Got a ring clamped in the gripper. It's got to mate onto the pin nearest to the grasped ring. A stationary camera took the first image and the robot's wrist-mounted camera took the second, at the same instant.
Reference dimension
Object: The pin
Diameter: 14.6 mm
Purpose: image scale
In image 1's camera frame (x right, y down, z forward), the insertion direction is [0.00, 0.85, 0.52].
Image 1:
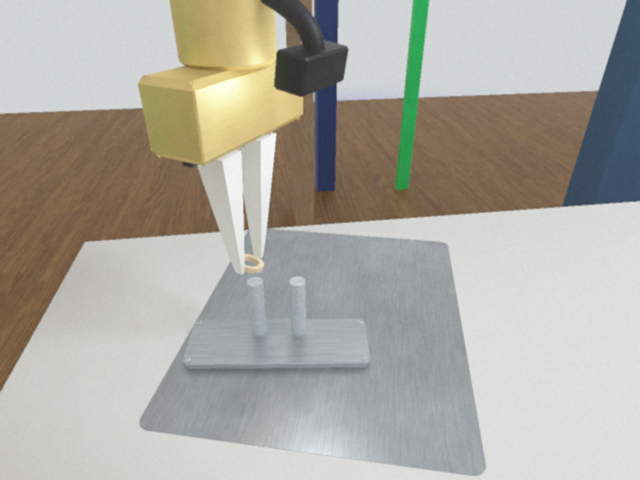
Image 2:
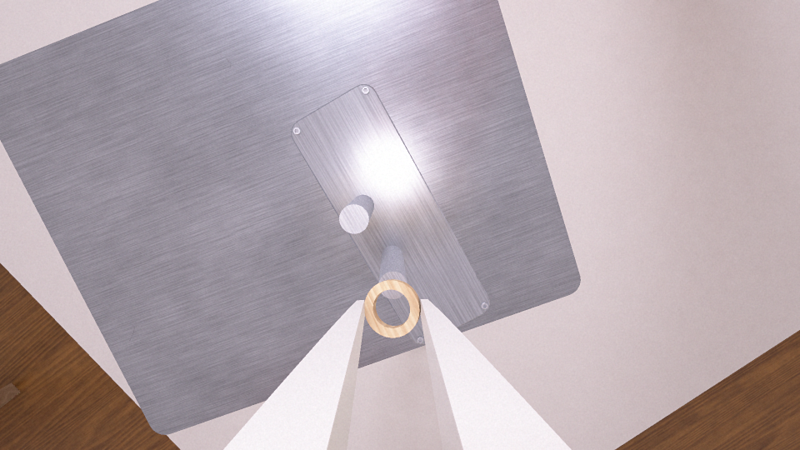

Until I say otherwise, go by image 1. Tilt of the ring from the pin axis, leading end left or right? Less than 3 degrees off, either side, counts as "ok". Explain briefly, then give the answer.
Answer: Leading end at [248, 265]
10 mm back along its center line: [251, 256]
If it were straight, that would be at [247, 256]
The difference has a component of 3.4 px right
At about 1.13 px/mm, that's 3.4 / 1.13 = 3.0 mm
Its tail end leans asin(3.0 / 10) = 17° that way, so its leading end points left
Answer: Left
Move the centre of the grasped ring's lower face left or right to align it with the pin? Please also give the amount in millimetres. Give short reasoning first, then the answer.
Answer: Leading end at [248, 265], pin at [254, 281]
Gap along the axis ≈ 15.8 mm
Pushed straight on, it lands at [250, 280]
Its miss has a component of 4.5 px left
Scale that way ≈ 1.1 px/mm
Offset = 4.5 / 1.1 = 4.1 mm
Answer: 4.1 mm right
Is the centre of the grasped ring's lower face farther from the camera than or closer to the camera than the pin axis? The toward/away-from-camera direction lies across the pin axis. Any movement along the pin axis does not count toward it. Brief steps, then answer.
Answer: Image 1: leading end at [248, 265], pin at [254, 281]
Image 2: leading end at [393, 307], pin at [393, 285]
Let g be the gap along the axis, d the offset away from image 1's camera, and s the offset to the right in image 1
s ≈ -4.1 mm
In image 1 it looks 14.6 mm out along the axis: 0.81 g + 0.59 d = 14.6
In image 2 it looks 0.1 mm across the axis (right is positive): -0.79 d - 0.62 s = 0.1
Solving: g = 15.8 mm, d = 3.1 mm
Answer: Farther
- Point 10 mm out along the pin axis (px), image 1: [253, 272]
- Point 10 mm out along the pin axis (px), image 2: [393, 292]
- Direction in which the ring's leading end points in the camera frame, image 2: [0.22, 0.05, 0.97]
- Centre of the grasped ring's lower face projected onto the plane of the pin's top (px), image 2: [393, 295]
